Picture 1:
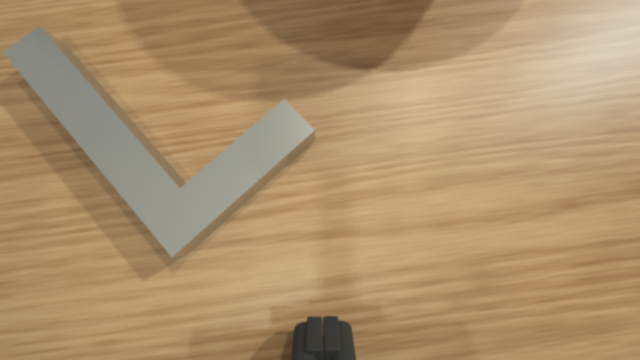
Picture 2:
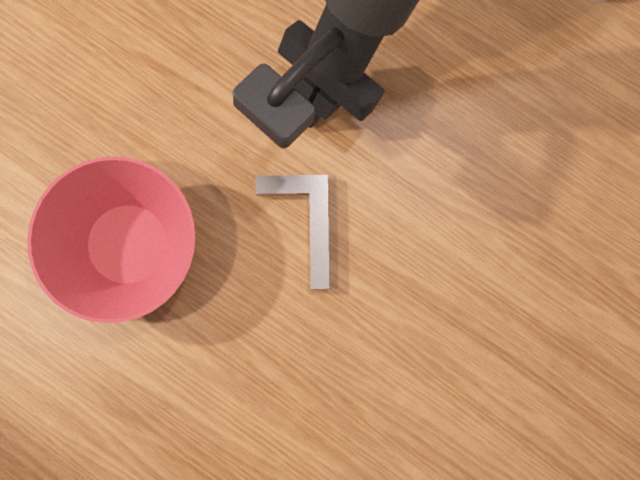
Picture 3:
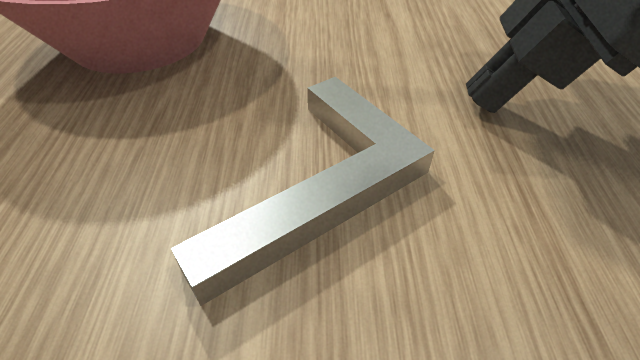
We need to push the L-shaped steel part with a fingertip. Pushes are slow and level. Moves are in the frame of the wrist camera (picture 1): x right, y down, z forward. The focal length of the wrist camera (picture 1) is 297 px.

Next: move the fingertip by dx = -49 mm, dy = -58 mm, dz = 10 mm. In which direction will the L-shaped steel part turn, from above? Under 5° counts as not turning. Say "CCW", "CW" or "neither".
neither
